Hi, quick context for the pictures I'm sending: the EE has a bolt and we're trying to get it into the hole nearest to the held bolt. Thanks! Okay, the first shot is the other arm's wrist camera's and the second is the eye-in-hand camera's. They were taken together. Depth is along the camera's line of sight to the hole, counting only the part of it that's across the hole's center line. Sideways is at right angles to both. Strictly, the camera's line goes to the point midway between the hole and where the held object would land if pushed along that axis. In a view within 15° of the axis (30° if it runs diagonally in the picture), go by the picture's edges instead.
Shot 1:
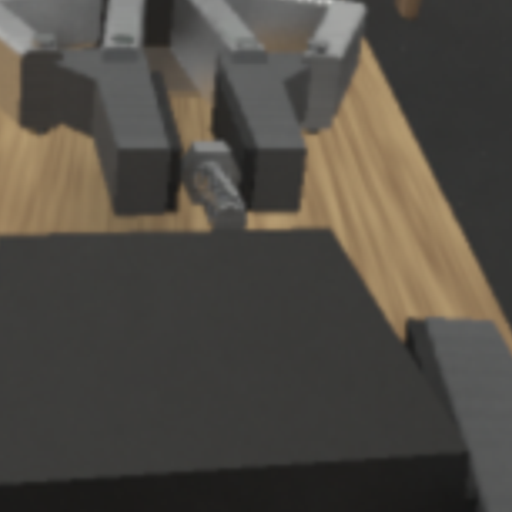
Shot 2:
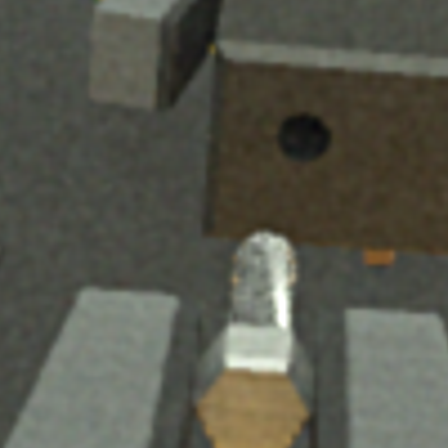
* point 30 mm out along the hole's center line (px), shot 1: (203, 205)
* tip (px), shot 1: (229, 222)
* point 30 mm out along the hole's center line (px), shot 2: (296, 291)
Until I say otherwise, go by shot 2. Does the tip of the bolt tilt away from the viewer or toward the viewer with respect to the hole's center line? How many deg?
0.0°
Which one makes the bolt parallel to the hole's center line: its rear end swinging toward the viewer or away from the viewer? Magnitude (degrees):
0.0°
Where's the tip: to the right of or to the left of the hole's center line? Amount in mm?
3.2 mm left
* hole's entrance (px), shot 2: (303, 137)
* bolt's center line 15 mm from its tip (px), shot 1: (213, 183)
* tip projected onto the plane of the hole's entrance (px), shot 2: (276, 138)
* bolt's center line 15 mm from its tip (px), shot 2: (257, 355)
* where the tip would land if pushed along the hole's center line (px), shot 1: (263, 303)
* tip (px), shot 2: (265, 260)
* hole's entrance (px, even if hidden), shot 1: (239, 301)
